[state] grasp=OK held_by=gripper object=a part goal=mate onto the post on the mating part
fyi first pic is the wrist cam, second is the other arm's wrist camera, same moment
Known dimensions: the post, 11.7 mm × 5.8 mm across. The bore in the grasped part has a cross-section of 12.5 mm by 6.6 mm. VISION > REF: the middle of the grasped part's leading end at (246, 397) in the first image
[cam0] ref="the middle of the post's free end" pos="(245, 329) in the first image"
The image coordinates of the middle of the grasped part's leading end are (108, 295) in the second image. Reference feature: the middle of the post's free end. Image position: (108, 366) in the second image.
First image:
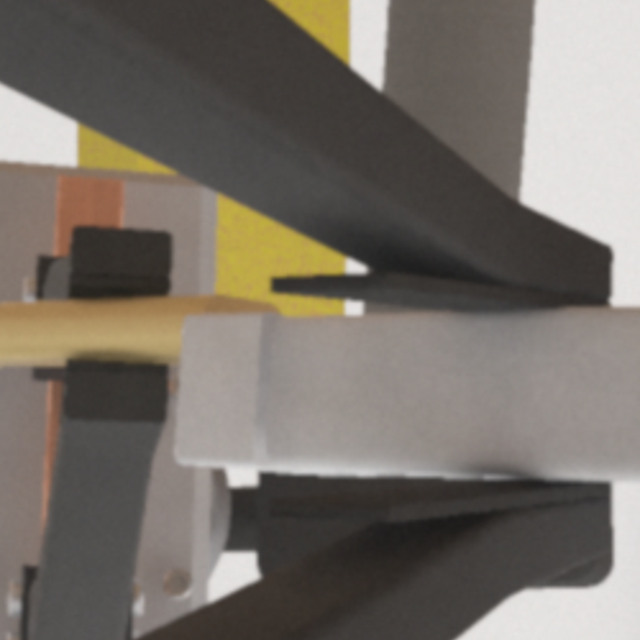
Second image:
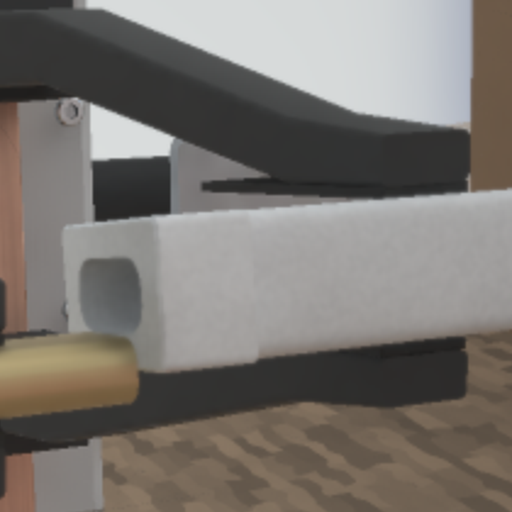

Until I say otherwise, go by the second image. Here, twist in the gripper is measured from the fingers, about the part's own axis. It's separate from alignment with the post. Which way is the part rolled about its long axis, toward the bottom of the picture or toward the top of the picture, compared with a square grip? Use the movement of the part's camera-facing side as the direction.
up
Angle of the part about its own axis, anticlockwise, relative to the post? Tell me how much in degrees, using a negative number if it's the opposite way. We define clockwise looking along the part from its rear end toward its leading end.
-2
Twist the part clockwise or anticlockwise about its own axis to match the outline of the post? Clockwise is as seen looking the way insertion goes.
anticlockwise
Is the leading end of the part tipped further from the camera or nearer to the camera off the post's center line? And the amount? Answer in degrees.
0°
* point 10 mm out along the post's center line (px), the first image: (333, 327)
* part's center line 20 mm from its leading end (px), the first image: (430, 398)
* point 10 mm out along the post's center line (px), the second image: (208, 355)
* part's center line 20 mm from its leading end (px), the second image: (304, 276)
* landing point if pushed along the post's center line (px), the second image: (103, 295)
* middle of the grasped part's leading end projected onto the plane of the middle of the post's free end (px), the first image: (241, 397)
